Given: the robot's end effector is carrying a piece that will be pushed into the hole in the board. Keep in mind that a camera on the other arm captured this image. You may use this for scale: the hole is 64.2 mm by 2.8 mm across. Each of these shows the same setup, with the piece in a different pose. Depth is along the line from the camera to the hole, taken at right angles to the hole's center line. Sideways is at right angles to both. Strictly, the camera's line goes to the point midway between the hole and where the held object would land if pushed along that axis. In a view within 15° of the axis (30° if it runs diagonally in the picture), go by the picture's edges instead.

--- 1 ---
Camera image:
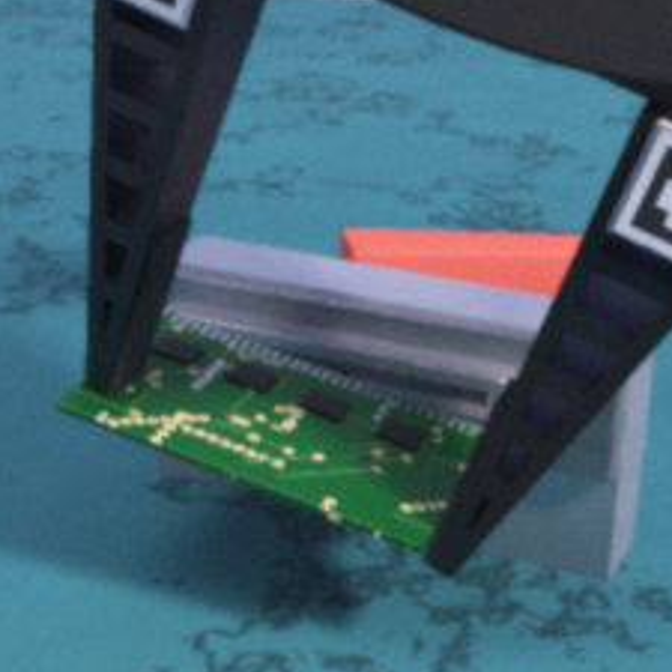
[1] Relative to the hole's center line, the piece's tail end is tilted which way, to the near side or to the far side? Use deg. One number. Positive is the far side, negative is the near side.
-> -1.2
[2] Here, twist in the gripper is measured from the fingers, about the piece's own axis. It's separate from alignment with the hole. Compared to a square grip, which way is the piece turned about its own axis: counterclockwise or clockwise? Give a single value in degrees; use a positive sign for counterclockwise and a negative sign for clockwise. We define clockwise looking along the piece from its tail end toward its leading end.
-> 7.4
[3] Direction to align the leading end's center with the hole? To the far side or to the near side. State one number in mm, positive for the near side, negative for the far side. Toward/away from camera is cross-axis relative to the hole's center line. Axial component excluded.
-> -2.1
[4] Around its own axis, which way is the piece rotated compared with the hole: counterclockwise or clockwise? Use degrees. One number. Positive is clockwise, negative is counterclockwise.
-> 11.8
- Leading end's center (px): [326, 373]
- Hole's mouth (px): [321, 364]
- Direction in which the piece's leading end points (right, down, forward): [0.33, -0.35, 0.88]
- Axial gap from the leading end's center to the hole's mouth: 3.5 mm

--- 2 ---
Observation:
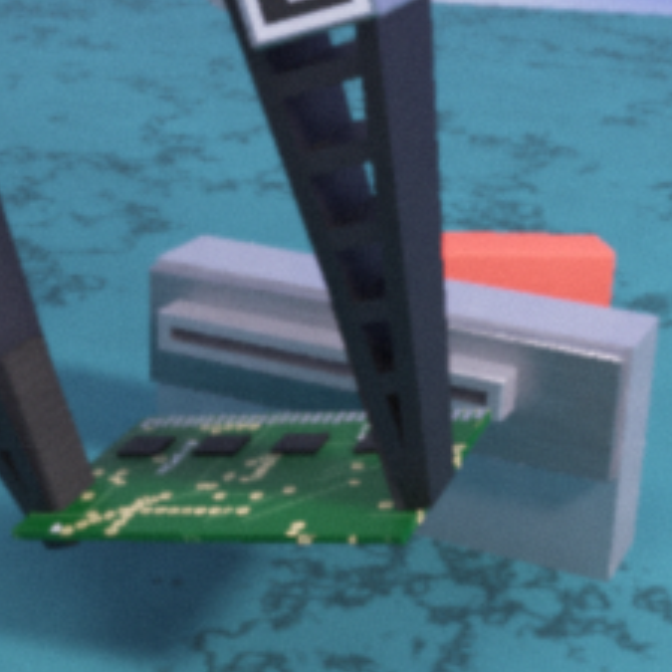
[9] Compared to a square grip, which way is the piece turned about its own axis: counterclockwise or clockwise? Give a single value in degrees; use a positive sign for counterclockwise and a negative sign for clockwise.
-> -6.4
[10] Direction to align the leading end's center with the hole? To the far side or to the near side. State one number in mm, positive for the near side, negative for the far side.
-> -8.2
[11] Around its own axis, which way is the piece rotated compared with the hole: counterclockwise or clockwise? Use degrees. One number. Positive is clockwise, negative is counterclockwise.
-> -12.8
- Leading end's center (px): [309, 417]
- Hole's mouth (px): [321, 364]
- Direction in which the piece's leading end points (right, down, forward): [0.36, -0.34, 0.87]
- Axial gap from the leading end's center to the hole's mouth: 25.3 mm

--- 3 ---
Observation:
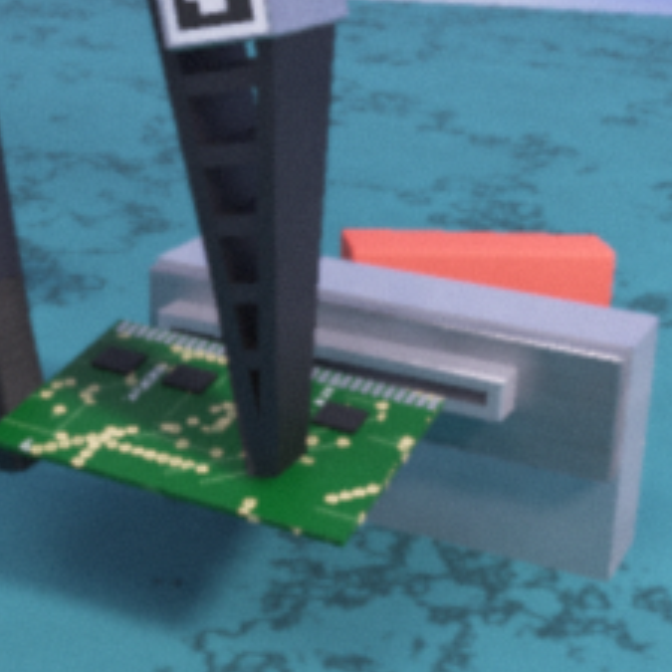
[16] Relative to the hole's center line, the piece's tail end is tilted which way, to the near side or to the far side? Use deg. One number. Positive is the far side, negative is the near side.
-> 6.9
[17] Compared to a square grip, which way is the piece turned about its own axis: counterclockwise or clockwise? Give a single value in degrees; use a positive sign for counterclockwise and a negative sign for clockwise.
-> -14.8
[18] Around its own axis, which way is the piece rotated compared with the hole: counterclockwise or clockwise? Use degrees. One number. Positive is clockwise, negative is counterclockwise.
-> 2.4
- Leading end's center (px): [275, 360]
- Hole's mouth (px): [321, 364]
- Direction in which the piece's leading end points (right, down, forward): [0.40, -0.45, 0.80]
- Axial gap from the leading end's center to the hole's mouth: 12.5 mm

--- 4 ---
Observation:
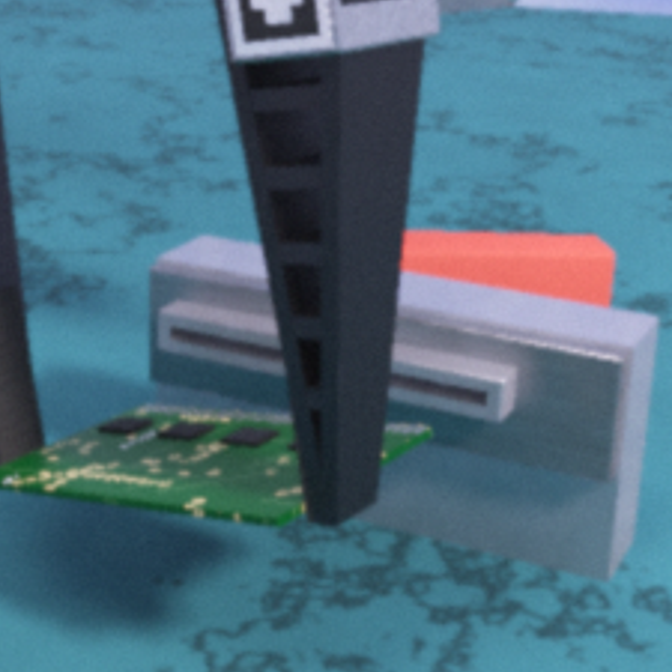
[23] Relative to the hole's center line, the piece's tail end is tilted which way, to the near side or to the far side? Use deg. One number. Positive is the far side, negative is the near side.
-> 7.1
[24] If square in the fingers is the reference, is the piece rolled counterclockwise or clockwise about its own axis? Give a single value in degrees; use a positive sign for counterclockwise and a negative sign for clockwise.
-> 0.0
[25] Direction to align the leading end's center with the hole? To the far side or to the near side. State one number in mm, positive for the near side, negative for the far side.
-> 2.3
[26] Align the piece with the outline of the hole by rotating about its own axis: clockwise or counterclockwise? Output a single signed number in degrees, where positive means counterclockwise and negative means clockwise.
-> -11.9
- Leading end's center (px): [278, 418]
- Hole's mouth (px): [321, 364]
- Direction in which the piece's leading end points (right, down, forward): [0.56, -0.24, 0.79]
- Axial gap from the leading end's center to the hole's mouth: 17.6 mm

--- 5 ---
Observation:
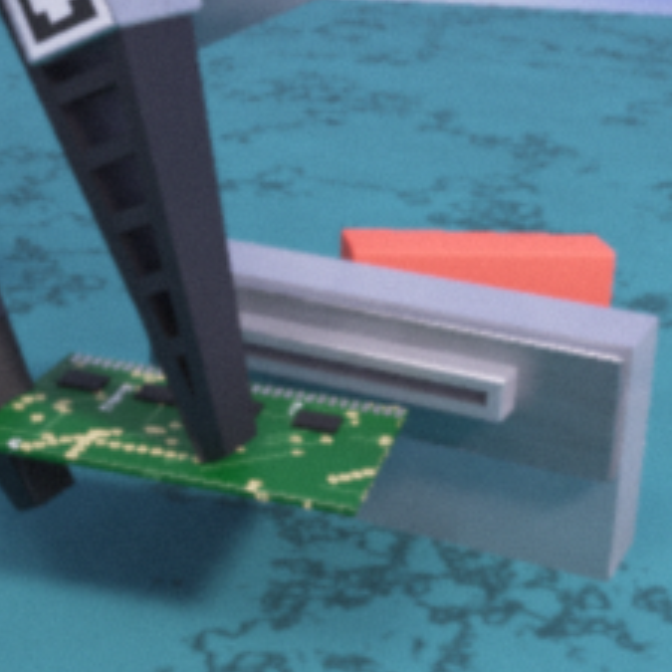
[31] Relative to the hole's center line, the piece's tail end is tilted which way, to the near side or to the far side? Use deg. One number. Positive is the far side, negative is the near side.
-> -9.2
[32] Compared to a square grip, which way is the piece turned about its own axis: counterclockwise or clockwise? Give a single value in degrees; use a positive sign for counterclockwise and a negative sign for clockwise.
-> -28.7
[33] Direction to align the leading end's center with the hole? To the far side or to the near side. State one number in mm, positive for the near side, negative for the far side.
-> 10.5
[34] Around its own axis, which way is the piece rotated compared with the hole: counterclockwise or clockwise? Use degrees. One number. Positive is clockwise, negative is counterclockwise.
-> 2.4
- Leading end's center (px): [235, 384]
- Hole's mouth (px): [321, 364]
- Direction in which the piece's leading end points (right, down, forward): [0.22, -0.29, 0.93]
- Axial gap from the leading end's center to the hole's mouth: 10.7 mm

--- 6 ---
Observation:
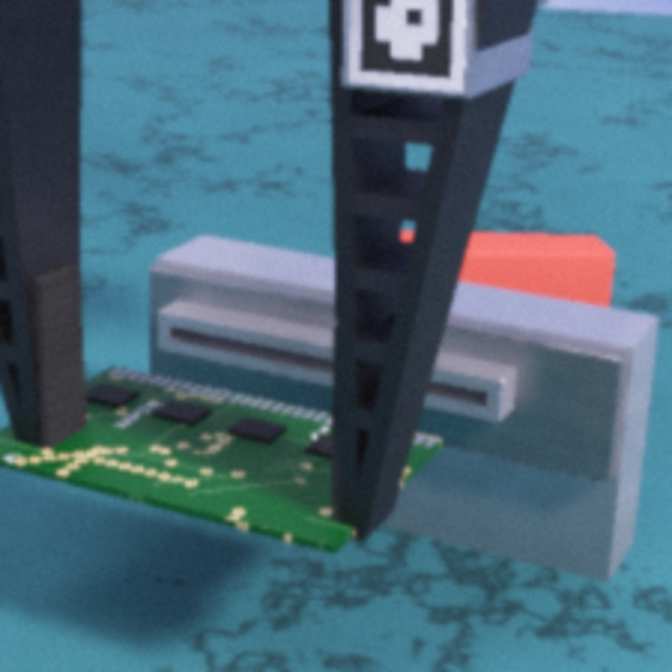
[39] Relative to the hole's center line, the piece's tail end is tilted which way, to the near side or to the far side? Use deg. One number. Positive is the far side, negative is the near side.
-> 0.0
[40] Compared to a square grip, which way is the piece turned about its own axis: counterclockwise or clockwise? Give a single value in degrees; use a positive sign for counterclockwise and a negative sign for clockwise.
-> -2.0
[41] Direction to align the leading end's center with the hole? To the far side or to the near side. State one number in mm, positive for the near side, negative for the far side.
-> 0.4
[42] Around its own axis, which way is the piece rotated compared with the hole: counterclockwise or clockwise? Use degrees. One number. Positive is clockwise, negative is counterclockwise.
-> 0.0
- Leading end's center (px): [270, 404]
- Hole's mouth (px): [321, 364]
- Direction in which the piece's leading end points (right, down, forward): [0.41, -0.28, 0.87]
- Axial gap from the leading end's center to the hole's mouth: 19.8 mm

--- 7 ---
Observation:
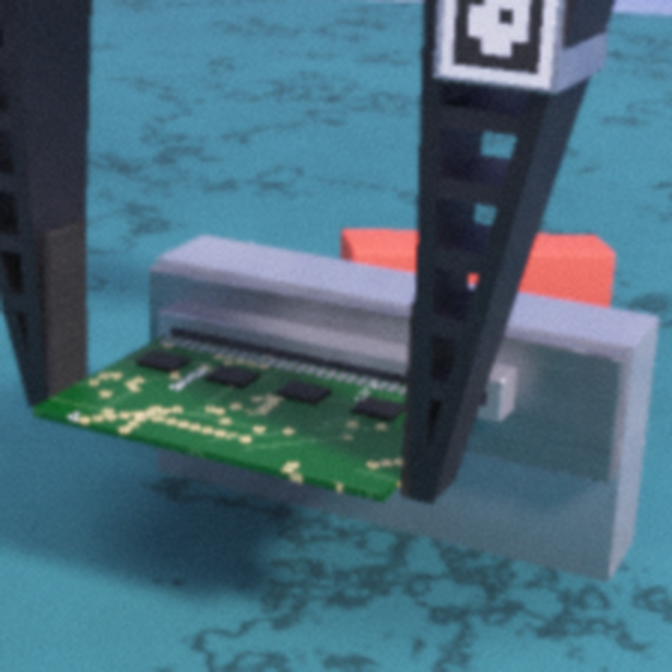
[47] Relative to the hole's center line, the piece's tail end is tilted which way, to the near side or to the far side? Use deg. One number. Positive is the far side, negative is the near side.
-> 0.0
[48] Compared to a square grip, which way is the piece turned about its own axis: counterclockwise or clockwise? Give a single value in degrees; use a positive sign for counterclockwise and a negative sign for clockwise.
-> 0.0
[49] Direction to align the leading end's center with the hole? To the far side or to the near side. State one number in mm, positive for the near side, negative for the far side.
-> 0.0
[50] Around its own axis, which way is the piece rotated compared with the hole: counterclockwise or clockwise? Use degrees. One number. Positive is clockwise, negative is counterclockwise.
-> 0.0
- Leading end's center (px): [313, 370]
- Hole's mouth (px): [321, 364]
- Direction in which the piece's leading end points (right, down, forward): [0.41, -0.28, 0.87]
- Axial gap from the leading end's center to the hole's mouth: 3.1 mm

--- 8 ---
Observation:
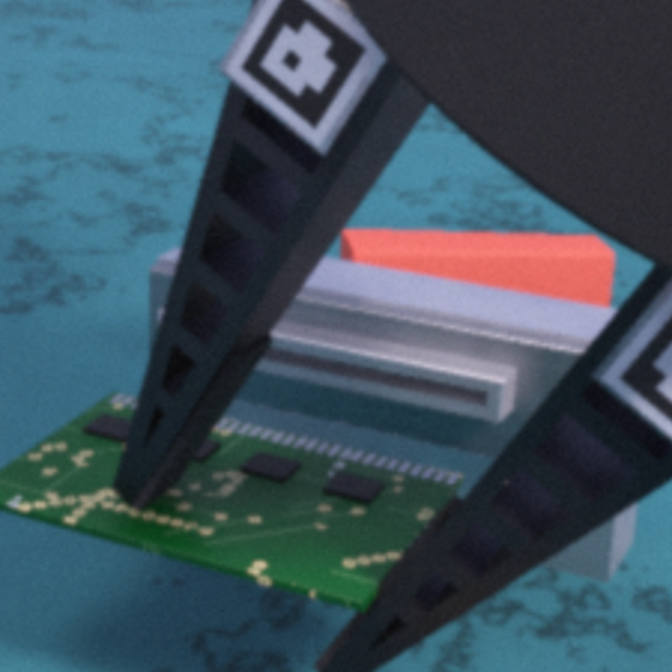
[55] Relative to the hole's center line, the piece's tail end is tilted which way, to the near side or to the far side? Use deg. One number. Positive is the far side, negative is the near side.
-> -0.2
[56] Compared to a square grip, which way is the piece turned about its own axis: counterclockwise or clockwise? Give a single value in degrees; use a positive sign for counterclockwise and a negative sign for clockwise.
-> 29.7
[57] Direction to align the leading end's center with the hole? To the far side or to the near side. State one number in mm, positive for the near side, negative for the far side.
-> -4.2
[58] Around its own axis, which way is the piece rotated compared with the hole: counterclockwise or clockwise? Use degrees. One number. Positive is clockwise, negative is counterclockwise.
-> 1.3
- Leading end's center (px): [280, 435]
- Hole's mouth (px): [321, 364]
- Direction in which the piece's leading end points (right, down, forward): [0.38, -0.31, 0.87]
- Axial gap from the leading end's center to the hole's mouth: 29.2 mm
